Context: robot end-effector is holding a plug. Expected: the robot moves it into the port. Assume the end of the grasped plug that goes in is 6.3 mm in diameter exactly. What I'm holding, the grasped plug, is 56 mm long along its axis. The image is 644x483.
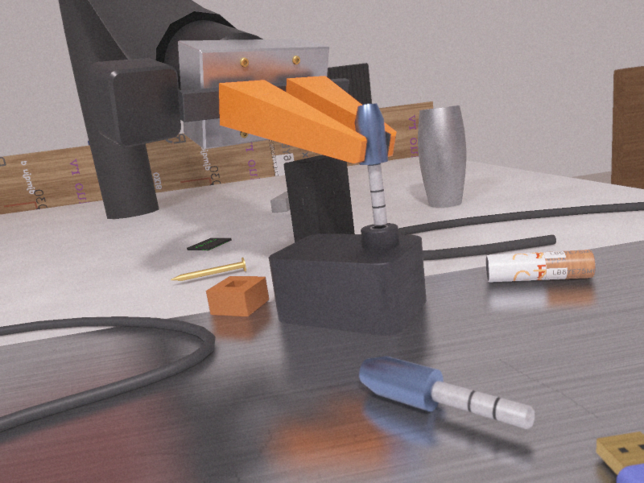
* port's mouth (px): (379,227)
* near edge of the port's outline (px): (379,229)
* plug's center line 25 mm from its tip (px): (375,173)
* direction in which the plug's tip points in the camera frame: [0.14, 0.96, 0.25]
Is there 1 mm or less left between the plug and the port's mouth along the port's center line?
yes
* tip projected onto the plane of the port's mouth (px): (381,225)
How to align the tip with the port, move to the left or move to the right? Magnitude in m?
0.001 m left
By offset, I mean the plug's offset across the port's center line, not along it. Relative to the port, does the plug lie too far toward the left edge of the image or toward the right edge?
It lies too far toward the right edge.
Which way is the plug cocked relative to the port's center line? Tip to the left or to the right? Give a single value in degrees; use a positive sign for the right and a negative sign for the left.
0.9
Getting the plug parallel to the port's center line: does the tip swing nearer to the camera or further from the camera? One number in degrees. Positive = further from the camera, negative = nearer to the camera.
-0.1
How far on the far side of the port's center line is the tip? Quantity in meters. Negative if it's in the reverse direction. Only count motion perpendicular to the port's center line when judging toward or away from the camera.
0.003
